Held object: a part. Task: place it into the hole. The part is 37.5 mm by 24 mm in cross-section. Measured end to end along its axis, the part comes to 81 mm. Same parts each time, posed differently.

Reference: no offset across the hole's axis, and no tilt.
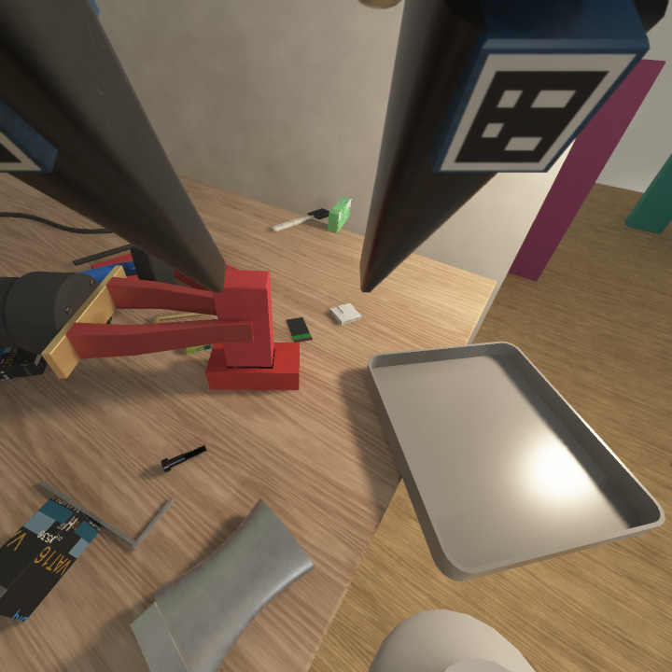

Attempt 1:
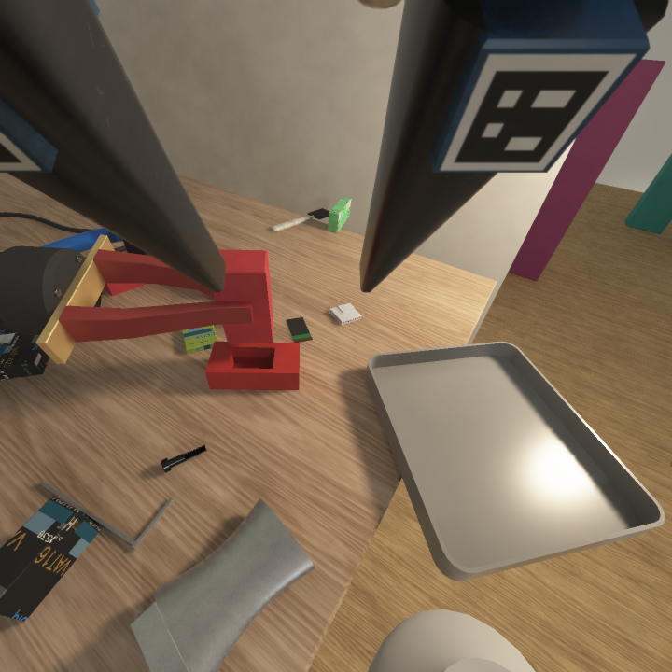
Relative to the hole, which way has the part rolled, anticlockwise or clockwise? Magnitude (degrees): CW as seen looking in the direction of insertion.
anticlockwise, 2°

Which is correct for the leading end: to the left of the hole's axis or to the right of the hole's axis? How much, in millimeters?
right, 2.5 mm

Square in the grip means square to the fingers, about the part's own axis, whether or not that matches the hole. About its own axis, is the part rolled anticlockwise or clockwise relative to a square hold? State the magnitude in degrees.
0°

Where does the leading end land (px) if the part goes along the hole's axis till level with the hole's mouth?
[253, 347]

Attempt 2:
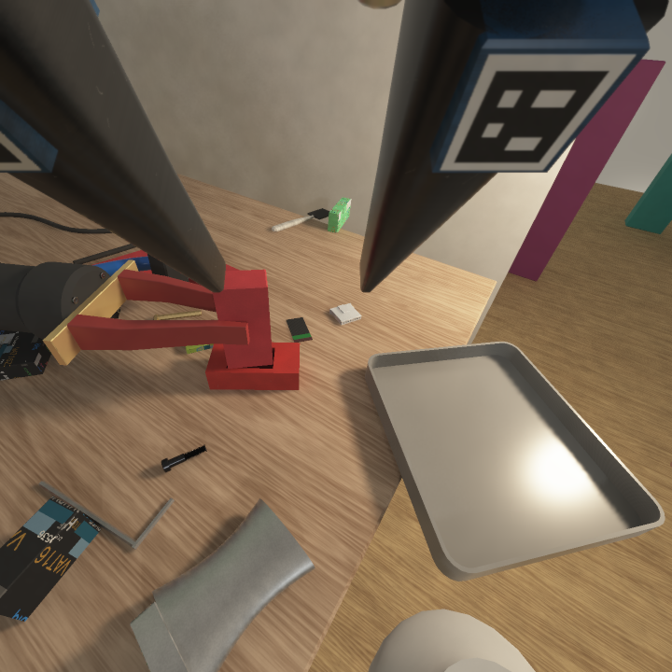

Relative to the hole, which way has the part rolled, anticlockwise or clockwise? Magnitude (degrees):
anticlockwise, 8°

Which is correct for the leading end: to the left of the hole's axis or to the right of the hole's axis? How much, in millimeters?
left, 0.8 mm

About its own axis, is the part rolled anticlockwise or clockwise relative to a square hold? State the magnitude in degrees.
anticlockwise, 15°

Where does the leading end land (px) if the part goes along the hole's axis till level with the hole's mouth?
[250, 357]

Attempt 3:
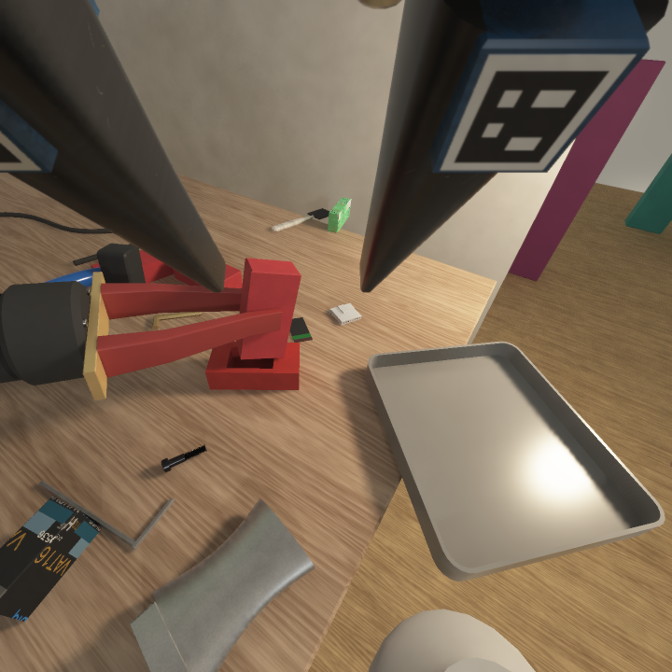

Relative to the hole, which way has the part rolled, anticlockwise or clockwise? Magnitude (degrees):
anticlockwise, 18°

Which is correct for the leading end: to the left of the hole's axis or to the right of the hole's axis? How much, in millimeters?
right, 7.7 mm

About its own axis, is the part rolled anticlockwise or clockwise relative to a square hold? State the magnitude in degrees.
clockwise, 5°

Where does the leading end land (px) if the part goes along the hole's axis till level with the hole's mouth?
[260, 354]

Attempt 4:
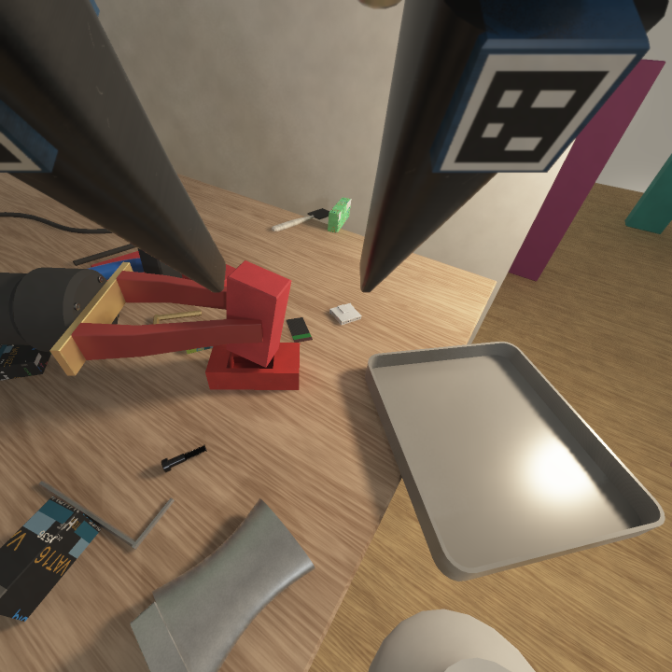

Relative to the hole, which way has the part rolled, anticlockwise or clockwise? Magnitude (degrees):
clockwise, 22°

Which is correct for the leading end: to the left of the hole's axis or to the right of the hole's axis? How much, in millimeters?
right, 2.0 mm

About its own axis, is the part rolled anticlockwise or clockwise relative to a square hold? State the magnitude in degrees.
clockwise, 22°

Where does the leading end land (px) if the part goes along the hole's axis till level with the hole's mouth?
[253, 355]

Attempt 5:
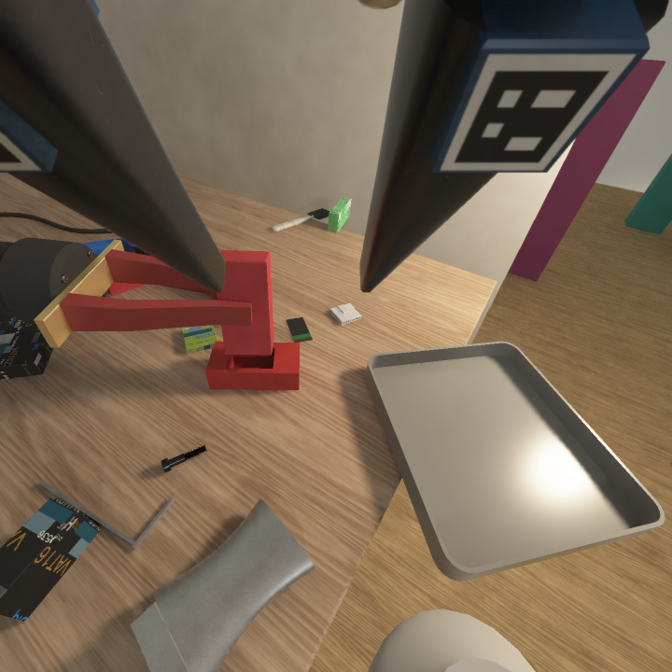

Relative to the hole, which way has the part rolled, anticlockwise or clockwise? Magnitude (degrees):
clockwise, 1°

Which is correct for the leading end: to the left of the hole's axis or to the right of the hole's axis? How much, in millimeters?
right, 0.3 mm

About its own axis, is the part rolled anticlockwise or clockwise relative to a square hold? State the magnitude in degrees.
0°

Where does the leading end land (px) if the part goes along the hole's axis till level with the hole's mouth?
[252, 357]

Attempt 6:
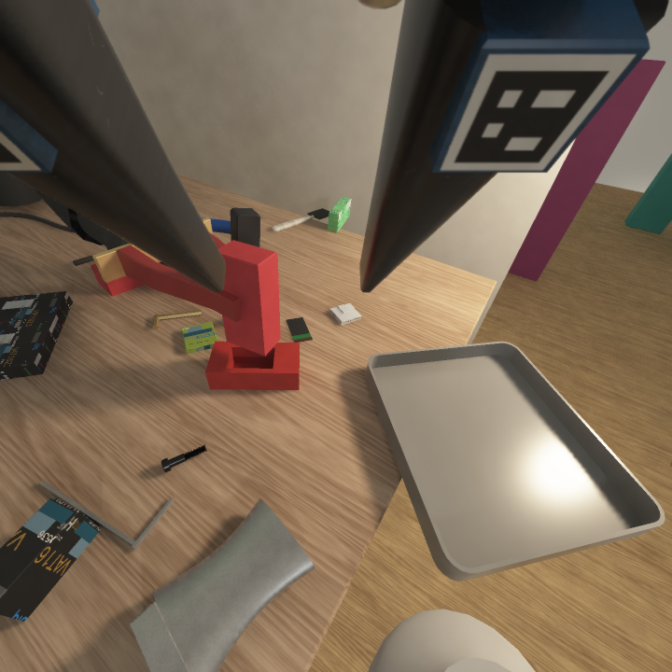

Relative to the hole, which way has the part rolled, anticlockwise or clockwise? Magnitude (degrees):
clockwise, 28°

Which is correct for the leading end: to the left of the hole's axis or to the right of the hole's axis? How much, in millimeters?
right, 3.6 mm

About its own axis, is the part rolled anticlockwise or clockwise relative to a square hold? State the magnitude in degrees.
anticlockwise, 13°

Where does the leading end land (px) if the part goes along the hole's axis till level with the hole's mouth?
[255, 357]

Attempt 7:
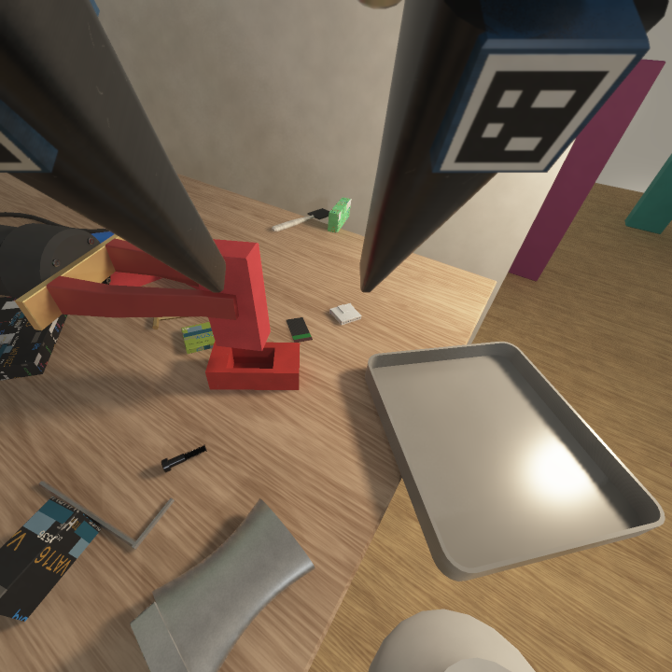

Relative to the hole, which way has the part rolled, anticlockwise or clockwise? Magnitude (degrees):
clockwise, 11°

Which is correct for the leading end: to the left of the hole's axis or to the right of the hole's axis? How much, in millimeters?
left, 4.0 mm

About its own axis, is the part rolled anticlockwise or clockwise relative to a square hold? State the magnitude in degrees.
0°

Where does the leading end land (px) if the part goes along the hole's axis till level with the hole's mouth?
[247, 360]
